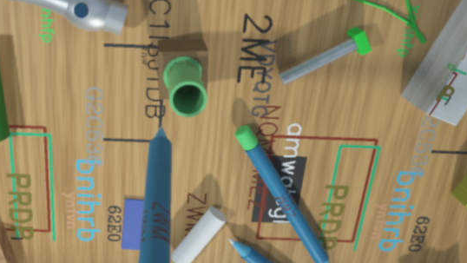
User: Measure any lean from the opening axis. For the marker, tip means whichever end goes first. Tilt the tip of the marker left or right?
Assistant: Left
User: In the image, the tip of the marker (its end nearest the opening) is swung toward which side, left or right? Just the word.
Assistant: right
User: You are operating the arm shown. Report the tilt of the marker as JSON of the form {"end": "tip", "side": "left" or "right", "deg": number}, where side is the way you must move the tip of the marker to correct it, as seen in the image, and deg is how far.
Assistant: {"end": "tip", "side": "left", "deg": 4}
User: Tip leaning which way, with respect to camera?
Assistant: Toward the camera.
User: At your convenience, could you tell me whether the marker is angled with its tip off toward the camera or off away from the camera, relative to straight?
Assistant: Toward
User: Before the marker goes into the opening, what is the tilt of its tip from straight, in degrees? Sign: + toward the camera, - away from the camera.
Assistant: +7°
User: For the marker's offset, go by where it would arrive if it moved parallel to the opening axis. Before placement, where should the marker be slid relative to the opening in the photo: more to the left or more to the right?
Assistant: It should be slid more to the right.
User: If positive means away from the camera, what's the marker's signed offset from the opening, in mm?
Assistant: +10.0 mm
